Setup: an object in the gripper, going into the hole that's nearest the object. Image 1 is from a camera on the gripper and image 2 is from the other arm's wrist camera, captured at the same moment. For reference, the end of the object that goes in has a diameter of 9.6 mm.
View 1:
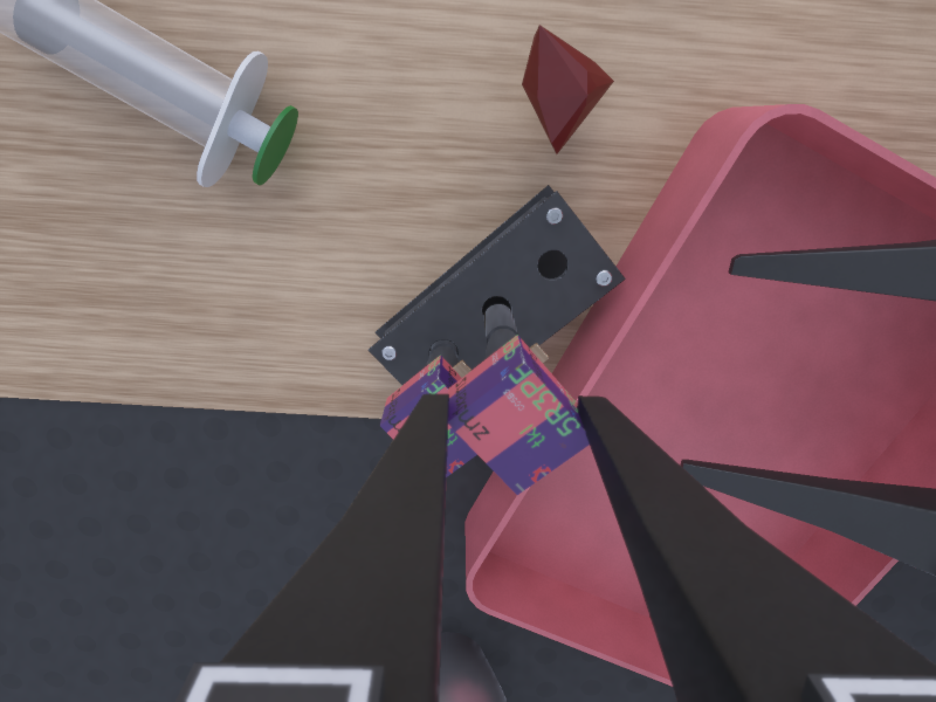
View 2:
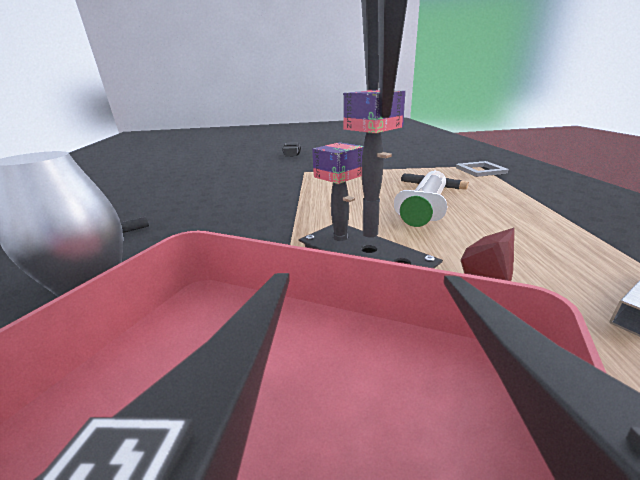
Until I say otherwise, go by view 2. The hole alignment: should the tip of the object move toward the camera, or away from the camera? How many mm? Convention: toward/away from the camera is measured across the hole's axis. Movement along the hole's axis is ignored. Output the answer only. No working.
Toward, 0.2 mm
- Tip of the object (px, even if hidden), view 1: (498, 317)
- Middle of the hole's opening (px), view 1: (496, 310)
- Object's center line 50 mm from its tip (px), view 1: (510, 378)
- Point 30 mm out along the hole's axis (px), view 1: (502, 340)
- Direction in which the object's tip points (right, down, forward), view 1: [0.01, -0.36, 0.93]
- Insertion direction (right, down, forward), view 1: [0.01, -0.36, 0.93]
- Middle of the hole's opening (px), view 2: (368, 248)
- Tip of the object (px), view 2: (370, 234)
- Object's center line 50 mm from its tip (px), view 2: (372, 149)
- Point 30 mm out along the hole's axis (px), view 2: (370, 203)
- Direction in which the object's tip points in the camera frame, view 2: [0.03, 0.88, 0.48]
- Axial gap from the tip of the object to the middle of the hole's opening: 10.1 mm
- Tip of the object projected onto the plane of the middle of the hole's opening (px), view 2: (369, 248)
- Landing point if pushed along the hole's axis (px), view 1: (496, 308)
